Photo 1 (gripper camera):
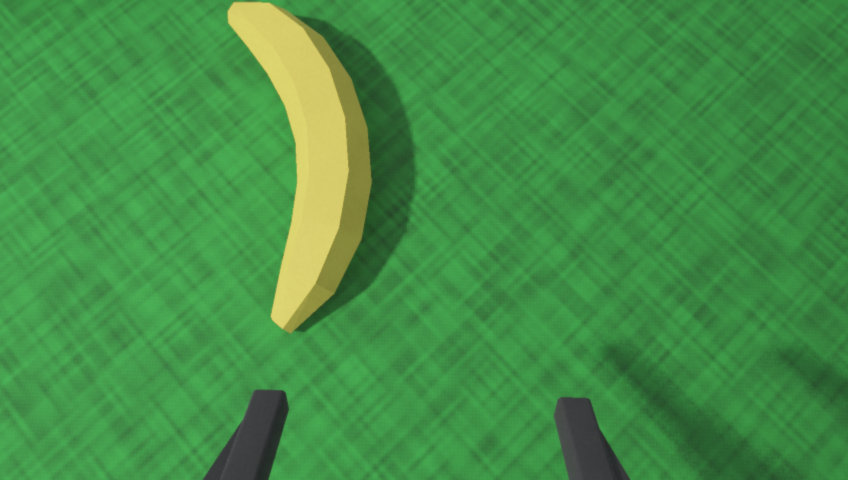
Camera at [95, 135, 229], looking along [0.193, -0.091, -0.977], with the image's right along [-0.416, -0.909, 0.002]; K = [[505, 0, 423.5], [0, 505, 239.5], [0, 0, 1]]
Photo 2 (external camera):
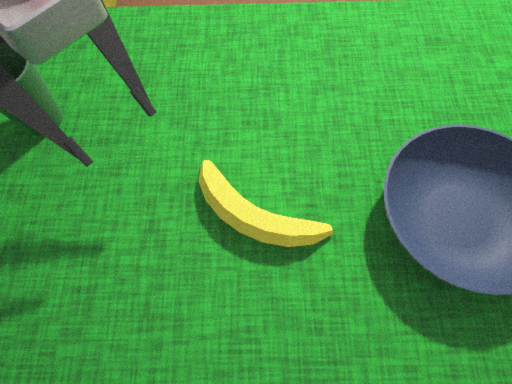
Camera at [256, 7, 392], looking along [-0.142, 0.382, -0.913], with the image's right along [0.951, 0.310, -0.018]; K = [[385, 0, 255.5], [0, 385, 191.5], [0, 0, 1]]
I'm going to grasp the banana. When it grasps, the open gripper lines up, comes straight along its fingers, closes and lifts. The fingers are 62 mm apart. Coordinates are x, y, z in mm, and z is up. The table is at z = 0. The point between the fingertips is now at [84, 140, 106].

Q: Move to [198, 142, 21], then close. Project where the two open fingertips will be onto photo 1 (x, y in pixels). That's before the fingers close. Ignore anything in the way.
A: [240, 137] and [381, 141]

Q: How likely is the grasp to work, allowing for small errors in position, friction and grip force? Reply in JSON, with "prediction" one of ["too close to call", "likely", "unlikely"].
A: {"prediction": "too close to call"}
